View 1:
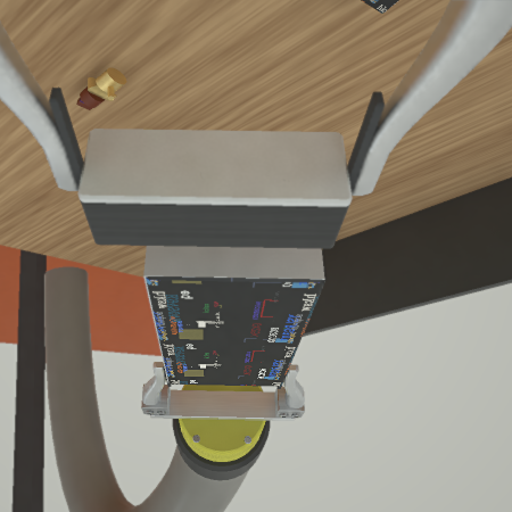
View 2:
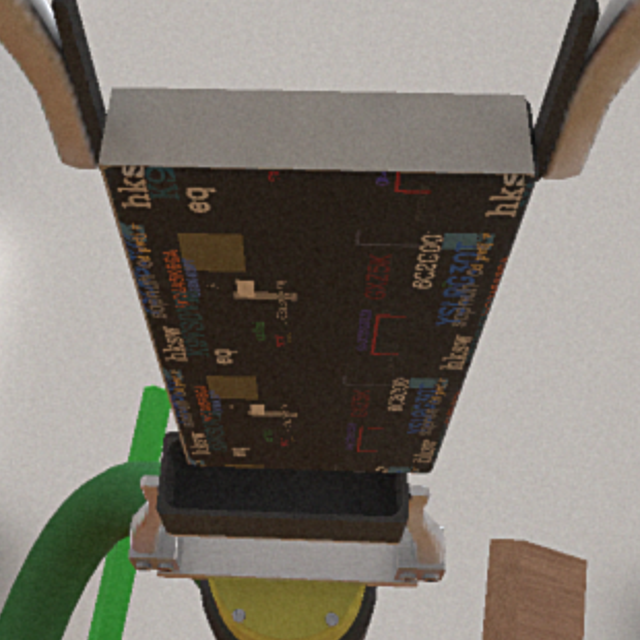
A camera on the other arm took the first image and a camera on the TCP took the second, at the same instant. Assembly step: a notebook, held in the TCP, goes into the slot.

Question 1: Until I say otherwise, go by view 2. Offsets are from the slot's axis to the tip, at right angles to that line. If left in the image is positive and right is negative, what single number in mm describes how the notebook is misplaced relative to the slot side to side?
-7.7 mm
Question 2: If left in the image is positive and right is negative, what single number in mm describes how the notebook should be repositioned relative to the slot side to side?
+7.7 mm
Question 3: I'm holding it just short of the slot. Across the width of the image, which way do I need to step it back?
To the left.
